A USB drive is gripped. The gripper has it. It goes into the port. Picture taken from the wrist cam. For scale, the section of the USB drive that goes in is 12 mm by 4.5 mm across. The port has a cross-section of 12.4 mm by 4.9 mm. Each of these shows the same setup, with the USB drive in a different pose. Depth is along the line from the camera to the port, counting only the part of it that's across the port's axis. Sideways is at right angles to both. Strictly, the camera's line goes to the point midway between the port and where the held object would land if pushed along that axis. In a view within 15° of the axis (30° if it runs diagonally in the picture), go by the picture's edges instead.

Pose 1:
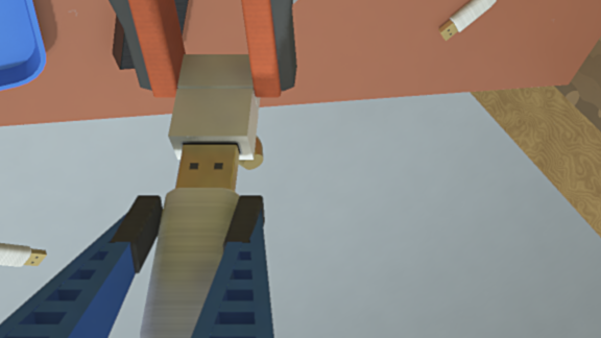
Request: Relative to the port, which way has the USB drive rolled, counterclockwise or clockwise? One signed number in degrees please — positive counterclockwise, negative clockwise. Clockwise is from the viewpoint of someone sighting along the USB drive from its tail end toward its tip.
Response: 0.0

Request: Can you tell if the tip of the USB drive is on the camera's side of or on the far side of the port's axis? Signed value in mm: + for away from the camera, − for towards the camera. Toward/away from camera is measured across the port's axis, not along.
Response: 0.0

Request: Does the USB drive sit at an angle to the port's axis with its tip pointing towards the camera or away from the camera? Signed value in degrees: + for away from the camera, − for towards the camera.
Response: 0.0

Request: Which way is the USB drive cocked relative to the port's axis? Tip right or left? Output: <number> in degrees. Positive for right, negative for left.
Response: 0.0

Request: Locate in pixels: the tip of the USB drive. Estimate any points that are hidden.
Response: [211, 149]

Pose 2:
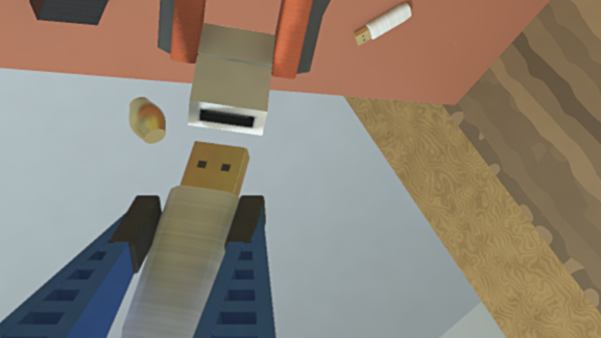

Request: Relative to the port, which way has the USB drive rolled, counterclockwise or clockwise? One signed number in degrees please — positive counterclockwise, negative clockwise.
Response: 14.4

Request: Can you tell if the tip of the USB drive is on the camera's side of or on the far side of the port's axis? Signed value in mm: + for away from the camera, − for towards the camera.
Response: 0.0

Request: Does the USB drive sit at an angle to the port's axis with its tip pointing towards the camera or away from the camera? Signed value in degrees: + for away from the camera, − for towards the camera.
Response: -4.5

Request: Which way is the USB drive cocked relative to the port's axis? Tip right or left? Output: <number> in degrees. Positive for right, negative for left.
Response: 8.2

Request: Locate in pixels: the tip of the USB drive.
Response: [222, 148]

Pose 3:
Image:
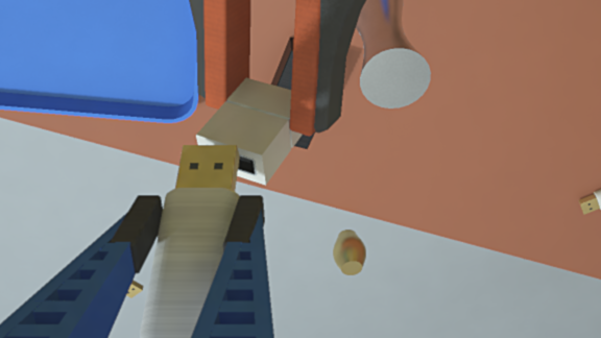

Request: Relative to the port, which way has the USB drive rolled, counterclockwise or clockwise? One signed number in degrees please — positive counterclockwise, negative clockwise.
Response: -2.1

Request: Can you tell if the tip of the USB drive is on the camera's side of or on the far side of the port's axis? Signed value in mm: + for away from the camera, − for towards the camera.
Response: -4.4

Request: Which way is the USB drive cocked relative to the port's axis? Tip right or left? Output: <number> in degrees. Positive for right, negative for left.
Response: -25.9

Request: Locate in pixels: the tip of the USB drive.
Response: [211, 149]
